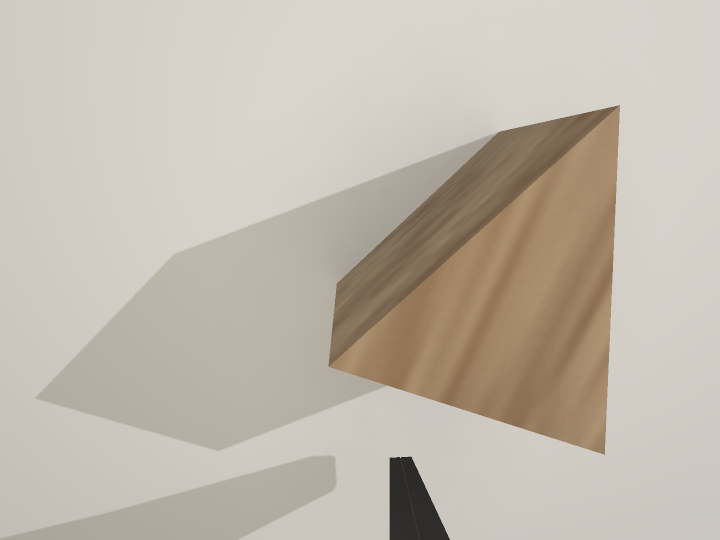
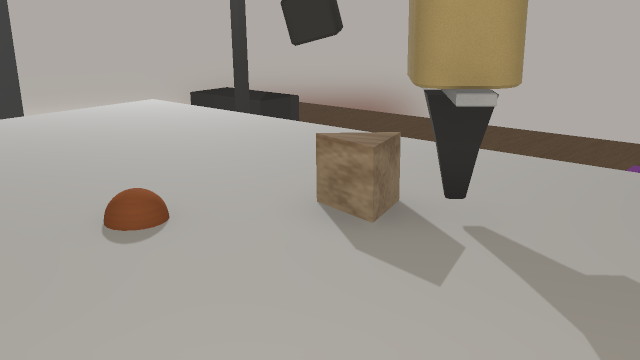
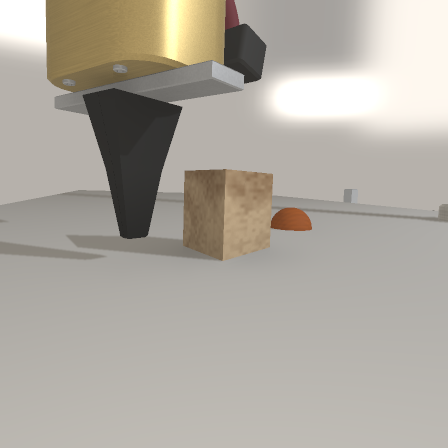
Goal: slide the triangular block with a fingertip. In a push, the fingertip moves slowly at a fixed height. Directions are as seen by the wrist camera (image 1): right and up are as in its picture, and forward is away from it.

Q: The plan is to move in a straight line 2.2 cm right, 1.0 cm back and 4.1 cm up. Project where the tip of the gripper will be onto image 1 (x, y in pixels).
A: (502, 313)

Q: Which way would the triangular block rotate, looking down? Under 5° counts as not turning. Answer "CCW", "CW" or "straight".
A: CCW
